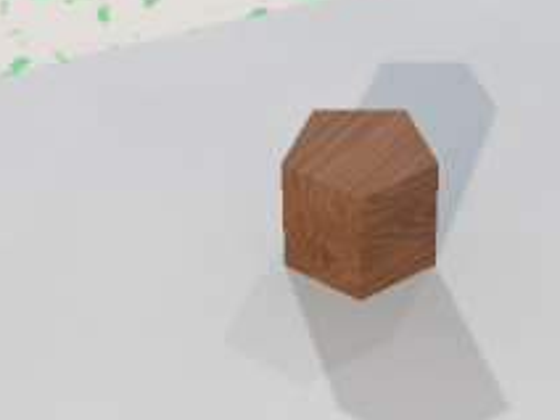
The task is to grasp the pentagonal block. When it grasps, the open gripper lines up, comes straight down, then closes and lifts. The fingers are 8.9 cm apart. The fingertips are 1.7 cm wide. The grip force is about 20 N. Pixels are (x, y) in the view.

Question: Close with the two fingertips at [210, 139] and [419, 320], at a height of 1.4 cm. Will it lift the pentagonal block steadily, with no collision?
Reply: Yes.
